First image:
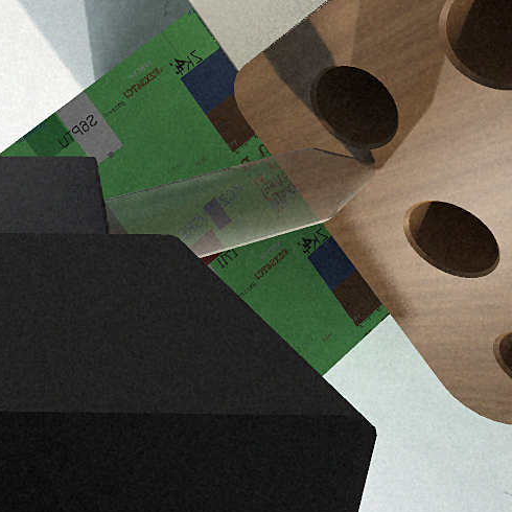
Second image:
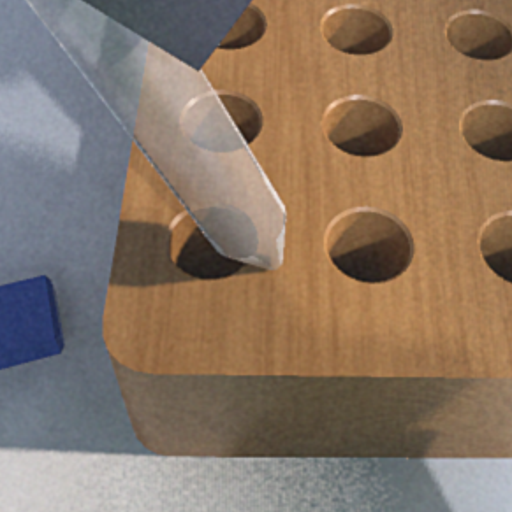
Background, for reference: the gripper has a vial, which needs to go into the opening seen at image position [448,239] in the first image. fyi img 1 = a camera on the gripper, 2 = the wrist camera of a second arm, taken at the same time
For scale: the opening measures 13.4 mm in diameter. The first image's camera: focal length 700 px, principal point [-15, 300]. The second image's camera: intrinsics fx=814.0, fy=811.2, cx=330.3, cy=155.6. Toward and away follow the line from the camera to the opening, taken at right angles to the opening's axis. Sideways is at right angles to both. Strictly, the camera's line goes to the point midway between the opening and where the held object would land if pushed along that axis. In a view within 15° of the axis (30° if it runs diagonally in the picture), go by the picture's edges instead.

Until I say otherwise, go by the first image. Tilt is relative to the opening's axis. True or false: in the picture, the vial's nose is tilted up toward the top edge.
False

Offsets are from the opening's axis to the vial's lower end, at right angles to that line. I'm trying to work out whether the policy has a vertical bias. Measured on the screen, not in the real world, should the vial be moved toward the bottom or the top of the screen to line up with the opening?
Bottom

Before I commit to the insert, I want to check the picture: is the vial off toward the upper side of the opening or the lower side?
It's off toward the upper side in the picture.

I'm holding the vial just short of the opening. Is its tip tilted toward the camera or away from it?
Away from the camera.

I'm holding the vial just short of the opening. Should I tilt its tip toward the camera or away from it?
Toward the camera.
